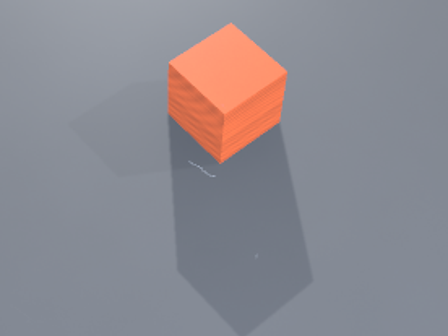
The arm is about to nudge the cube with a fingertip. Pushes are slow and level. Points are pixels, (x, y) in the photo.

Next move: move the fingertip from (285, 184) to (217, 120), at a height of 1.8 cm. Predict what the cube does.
It slides, and turns clockwise by about 20° (seen from above).
